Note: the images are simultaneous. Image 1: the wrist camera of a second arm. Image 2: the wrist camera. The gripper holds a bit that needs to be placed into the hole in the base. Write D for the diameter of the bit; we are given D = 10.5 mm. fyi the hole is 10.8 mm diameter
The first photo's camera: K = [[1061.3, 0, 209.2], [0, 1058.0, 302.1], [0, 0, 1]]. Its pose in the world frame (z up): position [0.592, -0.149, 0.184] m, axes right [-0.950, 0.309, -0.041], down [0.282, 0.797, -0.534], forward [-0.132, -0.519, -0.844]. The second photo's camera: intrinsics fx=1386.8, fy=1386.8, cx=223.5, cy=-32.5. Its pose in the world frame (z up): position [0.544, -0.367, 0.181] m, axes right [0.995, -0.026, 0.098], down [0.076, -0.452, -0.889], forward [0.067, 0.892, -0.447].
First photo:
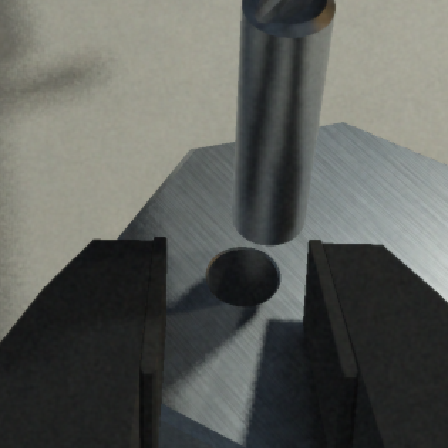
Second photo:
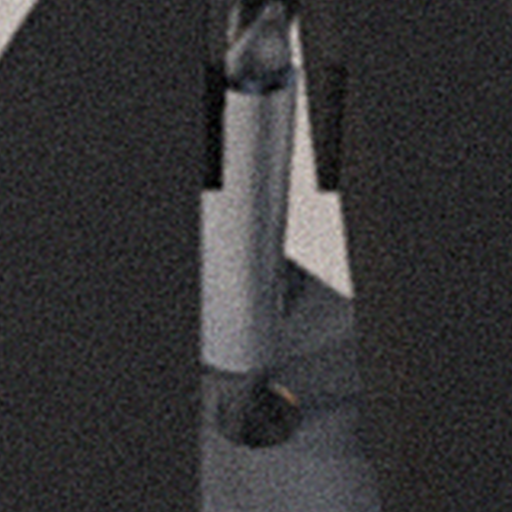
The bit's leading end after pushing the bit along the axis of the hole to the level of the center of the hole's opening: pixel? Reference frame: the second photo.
x=232, y=416
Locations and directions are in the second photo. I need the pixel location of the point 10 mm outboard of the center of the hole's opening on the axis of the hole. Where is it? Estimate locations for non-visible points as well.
x=260, y=357
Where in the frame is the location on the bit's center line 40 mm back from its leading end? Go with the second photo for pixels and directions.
x=252, y=70
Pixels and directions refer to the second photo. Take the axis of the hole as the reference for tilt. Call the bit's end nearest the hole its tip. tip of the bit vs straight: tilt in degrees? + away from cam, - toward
-2°
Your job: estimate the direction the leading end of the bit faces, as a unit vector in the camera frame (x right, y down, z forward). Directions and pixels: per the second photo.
[-0.05, 0.90, 0.44]
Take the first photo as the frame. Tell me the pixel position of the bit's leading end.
x=268, y=220
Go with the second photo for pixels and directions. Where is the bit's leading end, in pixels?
x=235, y=347
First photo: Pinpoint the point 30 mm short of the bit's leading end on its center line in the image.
x=282, y=69
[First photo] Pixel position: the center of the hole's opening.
x=243, y=276
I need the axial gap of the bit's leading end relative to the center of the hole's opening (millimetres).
11.9 mm
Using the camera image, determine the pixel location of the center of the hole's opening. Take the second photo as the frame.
x=257, y=415
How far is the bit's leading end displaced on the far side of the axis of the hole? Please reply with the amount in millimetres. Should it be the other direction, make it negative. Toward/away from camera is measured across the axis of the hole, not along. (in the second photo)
-0.5
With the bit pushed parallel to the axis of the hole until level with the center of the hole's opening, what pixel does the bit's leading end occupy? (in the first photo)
x=262, y=270
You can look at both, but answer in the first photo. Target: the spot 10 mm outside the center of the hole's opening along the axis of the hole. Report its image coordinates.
x=246, y=235
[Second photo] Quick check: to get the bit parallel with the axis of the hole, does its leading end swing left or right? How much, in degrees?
Right, 1°
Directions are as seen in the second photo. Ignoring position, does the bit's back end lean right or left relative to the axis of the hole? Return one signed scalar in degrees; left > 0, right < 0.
-1
